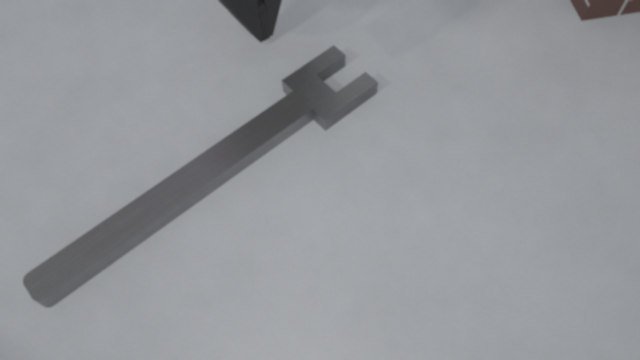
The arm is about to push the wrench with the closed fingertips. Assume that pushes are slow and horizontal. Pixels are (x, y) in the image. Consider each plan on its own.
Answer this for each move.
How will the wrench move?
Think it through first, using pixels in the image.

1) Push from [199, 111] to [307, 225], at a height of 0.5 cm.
Center of mass: [225, 159]
Looking along the push, its line passes 0.8 cm left of the center of mass.
Pushing on the left turns it clockwise.
Answer: It slides, and turns clockwise by about 30° (seen from above).

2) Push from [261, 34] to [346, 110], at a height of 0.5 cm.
Center of mass: [225, 159]
Looking along the push, its line passes 6.7 cm left of the center of mass.
Pushing on the left turns it clockwise.
Answer: It slides, and turns clockwise by about 20° (seen from above).

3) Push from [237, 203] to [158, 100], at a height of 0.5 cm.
Center of mass: [225, 159]
Looking along the push, its line passes 0.9 cm left of the center of mass.
Pushing on the left turns it clockwise.
Answer: It slides, and turns clockwise by about 35° (seen from above).

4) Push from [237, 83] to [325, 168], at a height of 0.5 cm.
Center of mass: [225, 159]
Looking along the push, its line passes 3.5 cm left of the center of mass.
Pushing on the left turns it clockwise.
Answer: It slides, and turns clockwise by about 25° (seen from above).

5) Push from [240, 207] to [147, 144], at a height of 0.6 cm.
Center of mass: [225, 159]
Looking along the push, its line passes 1.7 cm left of the center of mass.
Pushing on the left turns it clockwise.
Answer: It slides, and turns clockwise by about 25° (seen from above).
